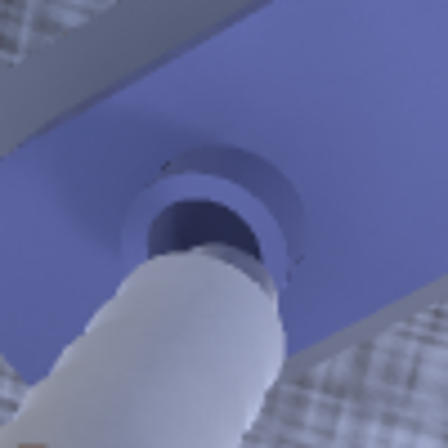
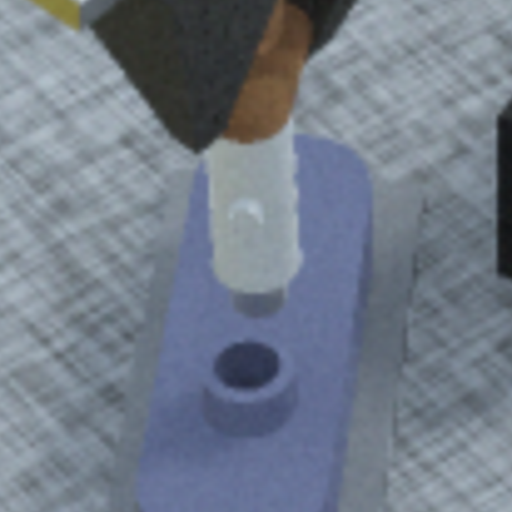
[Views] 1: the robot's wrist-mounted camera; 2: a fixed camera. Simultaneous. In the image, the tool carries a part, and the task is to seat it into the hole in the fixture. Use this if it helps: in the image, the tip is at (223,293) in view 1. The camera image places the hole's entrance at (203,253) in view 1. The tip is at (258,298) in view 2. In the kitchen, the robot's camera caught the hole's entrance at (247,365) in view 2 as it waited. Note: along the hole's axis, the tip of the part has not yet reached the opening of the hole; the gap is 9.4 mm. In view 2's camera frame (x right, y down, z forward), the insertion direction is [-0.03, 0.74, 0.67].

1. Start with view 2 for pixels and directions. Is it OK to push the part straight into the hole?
Not yet. Shift the part 2.0 mm left and 3.4 mm toward the camera. Then push it straight in.
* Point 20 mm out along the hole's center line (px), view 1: (125,358)
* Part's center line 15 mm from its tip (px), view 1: (164,382)
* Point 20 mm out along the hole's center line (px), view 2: (241,263)
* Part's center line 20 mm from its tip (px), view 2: (252,193)
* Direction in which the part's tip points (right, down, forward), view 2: [-0.03, 0.74, 0.67]
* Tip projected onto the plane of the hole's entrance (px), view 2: (261,345)
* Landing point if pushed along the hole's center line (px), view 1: (253,247)
